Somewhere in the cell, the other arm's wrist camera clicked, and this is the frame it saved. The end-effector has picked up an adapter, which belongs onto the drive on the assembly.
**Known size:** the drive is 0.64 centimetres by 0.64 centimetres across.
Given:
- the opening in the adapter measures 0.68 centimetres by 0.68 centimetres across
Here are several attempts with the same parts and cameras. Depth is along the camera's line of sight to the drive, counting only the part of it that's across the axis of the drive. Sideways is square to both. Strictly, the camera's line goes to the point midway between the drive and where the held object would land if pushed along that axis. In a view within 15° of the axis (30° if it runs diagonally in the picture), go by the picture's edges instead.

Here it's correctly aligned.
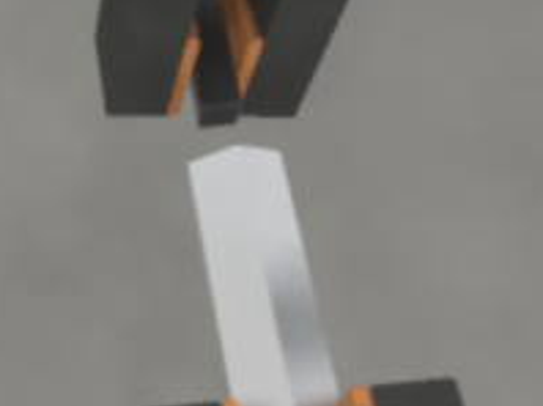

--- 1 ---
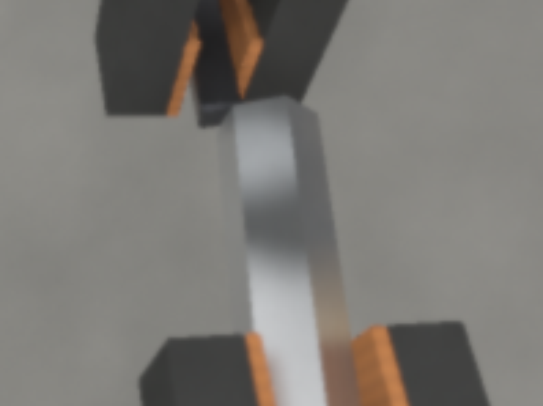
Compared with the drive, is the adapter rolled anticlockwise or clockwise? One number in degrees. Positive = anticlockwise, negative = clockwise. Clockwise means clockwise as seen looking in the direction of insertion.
-14

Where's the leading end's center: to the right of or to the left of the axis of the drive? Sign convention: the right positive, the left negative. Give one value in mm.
6

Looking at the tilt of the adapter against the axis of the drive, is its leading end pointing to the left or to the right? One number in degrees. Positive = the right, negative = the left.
6

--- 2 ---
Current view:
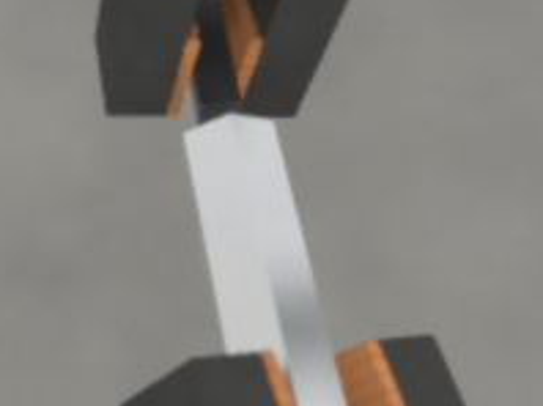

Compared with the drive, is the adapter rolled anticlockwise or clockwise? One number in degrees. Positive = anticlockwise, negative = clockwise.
0

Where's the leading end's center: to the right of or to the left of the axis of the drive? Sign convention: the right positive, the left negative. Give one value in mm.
0

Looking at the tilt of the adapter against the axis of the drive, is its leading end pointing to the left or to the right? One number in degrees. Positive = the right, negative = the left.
-1

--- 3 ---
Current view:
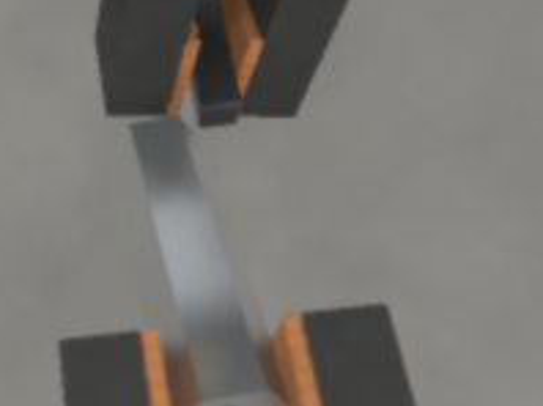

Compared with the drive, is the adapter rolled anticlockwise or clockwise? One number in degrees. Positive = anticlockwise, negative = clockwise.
-30

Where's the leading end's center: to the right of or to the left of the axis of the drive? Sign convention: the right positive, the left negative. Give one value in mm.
-11

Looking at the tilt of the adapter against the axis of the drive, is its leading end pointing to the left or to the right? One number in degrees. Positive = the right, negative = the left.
-6

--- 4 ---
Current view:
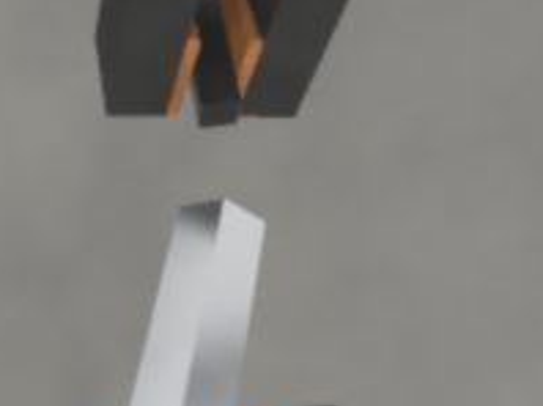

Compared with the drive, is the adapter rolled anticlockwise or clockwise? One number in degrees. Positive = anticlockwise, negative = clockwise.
-2

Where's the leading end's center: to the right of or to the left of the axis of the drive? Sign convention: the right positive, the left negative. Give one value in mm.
-3

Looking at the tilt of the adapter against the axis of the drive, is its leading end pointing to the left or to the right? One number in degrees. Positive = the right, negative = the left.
17

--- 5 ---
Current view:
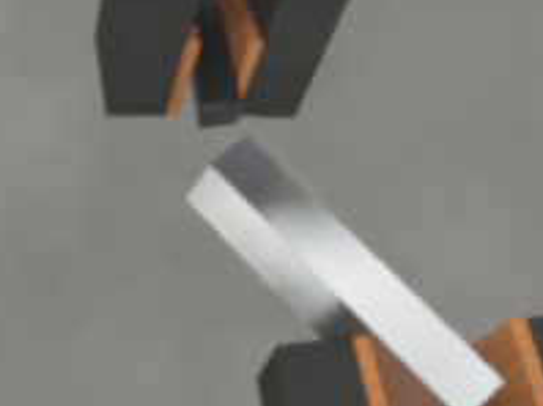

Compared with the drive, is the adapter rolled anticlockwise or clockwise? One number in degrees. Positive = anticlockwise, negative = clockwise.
-31

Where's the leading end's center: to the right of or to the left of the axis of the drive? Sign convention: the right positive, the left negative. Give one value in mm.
-1

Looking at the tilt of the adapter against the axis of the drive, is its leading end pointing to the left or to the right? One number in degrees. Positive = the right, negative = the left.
-32

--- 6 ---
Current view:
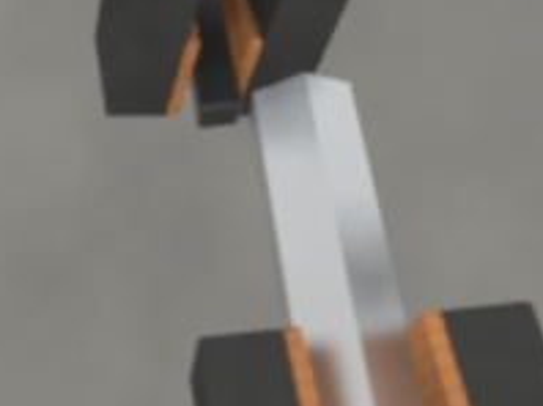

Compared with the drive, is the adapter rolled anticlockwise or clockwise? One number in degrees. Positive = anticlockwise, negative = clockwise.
2

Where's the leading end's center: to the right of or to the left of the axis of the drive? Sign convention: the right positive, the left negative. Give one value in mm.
11

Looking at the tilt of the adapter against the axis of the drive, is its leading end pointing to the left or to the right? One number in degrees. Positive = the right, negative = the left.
3

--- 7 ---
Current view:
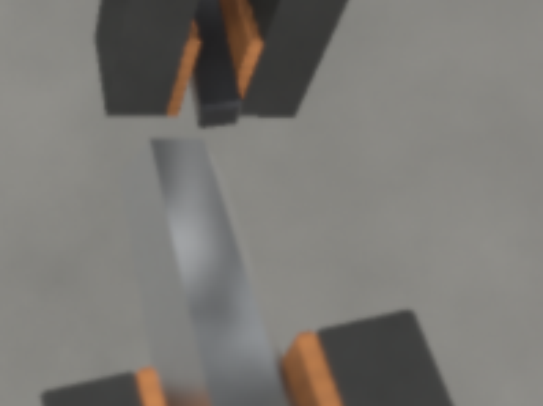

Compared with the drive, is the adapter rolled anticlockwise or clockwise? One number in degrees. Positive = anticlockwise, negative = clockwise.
21

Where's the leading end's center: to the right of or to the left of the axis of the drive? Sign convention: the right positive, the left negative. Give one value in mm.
-9

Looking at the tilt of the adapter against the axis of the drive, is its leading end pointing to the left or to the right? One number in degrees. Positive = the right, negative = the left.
-4
